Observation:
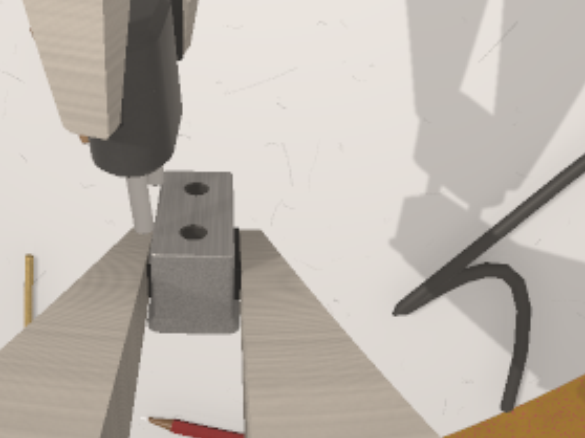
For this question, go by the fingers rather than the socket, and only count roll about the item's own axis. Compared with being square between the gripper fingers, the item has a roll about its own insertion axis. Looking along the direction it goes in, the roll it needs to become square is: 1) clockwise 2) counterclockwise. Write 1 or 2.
1
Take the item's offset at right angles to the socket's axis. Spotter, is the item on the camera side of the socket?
Yes
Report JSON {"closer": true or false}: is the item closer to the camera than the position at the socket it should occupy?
{"closer": true}
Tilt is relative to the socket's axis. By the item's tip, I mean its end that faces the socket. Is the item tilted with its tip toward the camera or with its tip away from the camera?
It's tilted 2° with its tip away from the camera.
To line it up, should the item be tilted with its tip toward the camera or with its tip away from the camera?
Tilt it 2° with its tip toward the camera.
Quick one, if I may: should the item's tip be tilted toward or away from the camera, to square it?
Toward
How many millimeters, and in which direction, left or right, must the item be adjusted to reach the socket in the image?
10 mm, right
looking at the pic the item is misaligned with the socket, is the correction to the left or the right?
to the right
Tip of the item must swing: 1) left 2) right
1
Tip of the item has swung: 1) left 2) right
2
